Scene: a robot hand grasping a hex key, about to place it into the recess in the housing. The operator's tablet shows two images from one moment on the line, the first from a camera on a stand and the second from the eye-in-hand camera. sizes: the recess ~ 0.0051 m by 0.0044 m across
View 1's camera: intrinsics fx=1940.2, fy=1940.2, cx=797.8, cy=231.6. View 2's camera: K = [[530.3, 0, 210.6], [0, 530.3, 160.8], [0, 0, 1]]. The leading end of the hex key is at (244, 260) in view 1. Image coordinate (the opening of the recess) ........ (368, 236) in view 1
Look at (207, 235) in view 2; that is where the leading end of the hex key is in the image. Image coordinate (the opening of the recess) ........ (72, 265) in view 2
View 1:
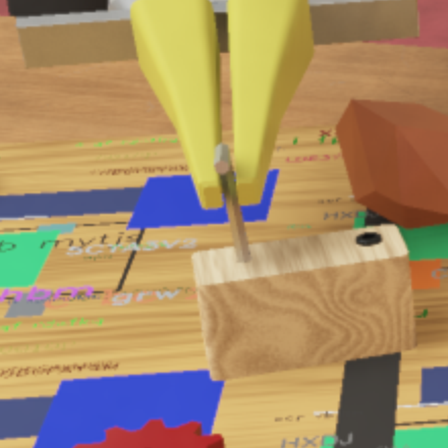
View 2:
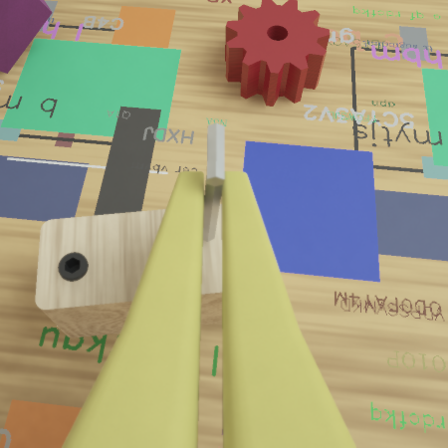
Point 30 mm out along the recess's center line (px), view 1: (359, 152)
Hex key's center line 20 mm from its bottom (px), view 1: (232, 203)
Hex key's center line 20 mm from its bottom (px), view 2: (211, 205)
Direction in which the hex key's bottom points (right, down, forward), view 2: [-0.06, 0.52, 0.85]
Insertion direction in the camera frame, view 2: [0.01, 0.52, 0.85]
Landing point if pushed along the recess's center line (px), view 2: (207, 235)
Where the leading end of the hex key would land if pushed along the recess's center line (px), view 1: (244, 261)
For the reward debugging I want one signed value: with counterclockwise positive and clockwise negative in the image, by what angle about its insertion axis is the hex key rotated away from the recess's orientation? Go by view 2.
-6.2°
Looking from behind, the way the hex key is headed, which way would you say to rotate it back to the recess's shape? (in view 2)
Counterclockwise.
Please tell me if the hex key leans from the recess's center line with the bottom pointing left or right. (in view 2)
Left
